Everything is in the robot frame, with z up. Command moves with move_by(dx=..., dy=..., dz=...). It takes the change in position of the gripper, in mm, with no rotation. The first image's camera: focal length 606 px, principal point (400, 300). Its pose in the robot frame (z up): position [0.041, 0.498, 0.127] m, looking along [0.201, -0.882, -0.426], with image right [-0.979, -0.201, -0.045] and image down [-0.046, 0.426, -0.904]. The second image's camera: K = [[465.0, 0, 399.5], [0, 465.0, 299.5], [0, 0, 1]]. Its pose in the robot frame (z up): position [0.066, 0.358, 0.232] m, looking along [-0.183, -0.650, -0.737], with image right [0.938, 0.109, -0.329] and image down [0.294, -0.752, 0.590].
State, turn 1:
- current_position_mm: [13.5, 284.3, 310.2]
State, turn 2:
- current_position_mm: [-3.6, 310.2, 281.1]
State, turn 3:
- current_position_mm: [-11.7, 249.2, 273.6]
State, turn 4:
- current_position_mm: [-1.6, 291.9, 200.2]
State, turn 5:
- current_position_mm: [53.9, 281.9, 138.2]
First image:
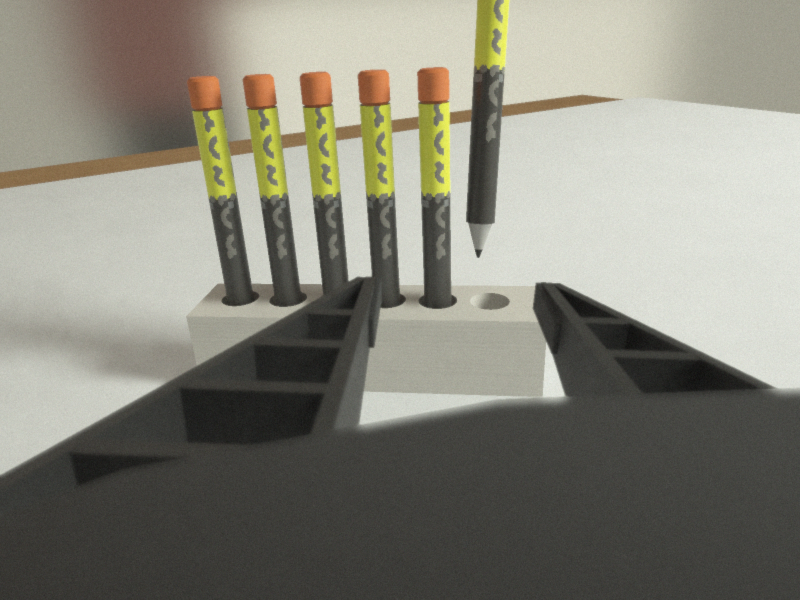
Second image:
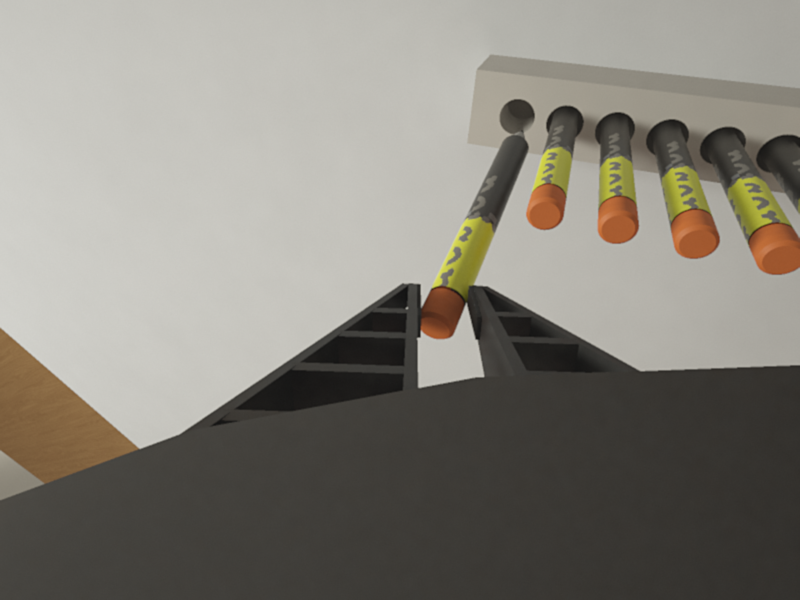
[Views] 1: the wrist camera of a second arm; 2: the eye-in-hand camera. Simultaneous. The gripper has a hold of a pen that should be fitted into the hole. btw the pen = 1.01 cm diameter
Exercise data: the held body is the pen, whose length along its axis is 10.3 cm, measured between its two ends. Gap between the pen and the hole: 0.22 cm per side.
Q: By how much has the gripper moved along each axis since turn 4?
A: [55.5, -10.0, -62.0]
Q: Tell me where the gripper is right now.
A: [53.9, 281.9, 138.2]
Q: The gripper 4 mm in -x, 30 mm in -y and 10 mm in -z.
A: move_by(dx=-4.0, dy=-30.0, dz=-10.0)
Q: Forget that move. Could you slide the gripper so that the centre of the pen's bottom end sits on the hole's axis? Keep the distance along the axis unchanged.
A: move_by(dx=-4.4, dy=-0.8, dz=0.0)
